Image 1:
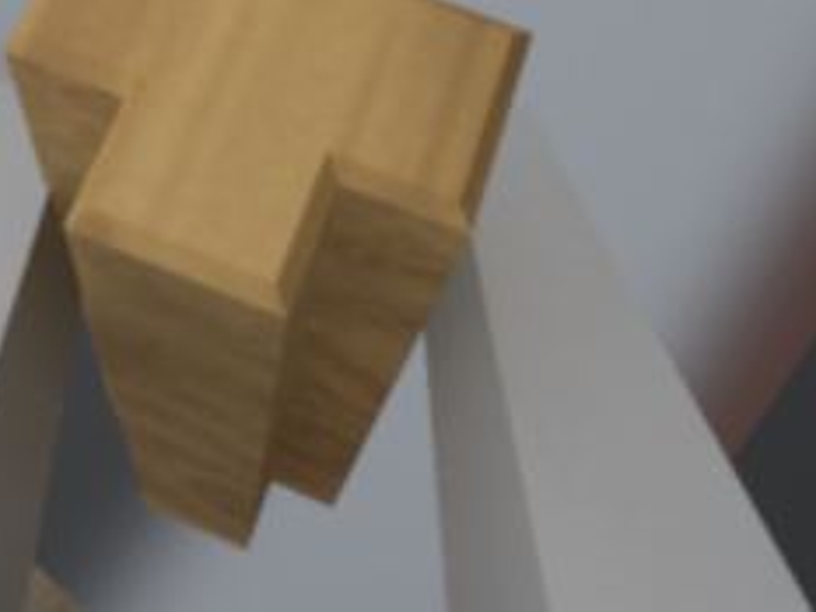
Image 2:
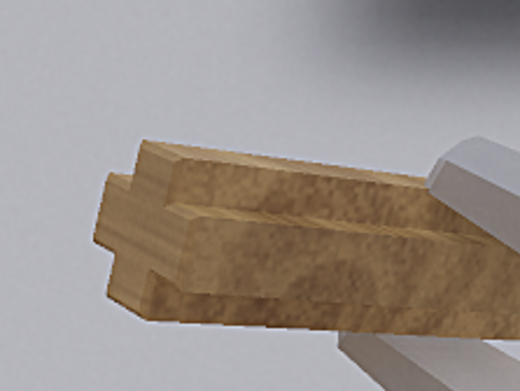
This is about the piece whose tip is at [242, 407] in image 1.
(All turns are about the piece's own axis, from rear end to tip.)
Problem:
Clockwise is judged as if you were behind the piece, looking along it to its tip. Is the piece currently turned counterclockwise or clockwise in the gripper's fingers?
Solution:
Clockwise
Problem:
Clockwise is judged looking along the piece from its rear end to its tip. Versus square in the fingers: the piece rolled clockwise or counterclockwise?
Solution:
Clockwise
